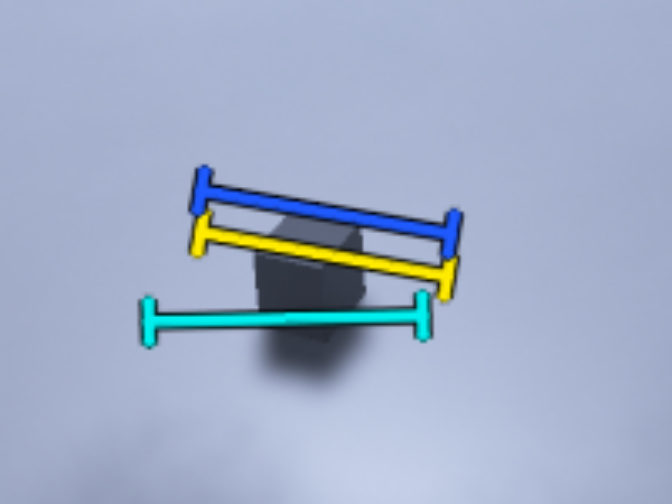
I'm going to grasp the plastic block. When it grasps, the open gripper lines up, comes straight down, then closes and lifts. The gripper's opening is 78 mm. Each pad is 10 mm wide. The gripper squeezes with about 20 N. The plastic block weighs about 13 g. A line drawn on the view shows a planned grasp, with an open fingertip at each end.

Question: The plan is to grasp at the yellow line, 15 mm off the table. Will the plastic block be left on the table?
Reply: No
